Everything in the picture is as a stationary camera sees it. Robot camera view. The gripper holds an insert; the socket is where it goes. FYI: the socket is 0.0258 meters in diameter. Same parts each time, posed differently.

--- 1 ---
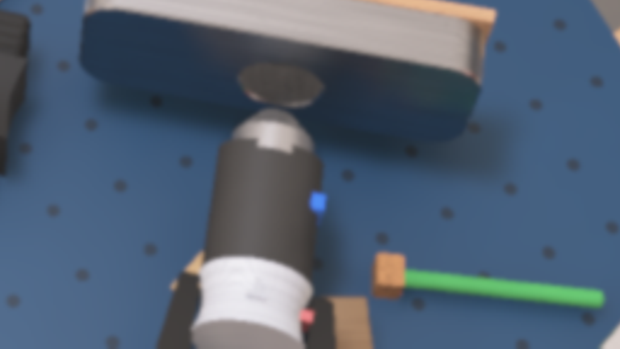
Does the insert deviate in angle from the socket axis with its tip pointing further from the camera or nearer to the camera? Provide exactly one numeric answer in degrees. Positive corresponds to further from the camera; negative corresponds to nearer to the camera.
0

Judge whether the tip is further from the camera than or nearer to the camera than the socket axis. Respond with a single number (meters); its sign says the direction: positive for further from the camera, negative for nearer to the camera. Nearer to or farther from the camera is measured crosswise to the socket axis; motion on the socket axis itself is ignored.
0.000
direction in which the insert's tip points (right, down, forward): [0.20, -0.77, 0.60]

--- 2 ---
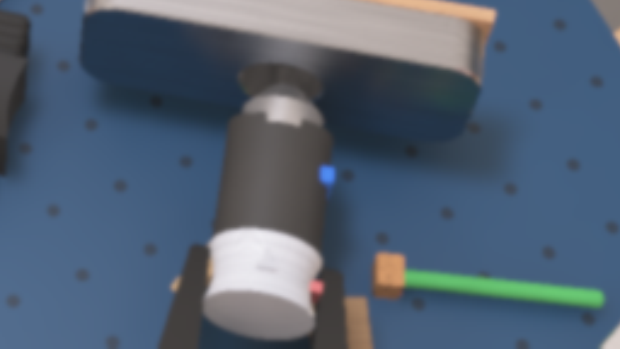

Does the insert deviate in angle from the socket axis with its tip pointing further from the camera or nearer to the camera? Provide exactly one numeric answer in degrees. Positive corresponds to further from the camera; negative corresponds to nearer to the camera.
0

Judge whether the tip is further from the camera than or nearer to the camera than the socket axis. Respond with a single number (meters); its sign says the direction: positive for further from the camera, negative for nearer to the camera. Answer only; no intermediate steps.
0.001
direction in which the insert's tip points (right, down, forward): [0.20, -0.77, 0.60]
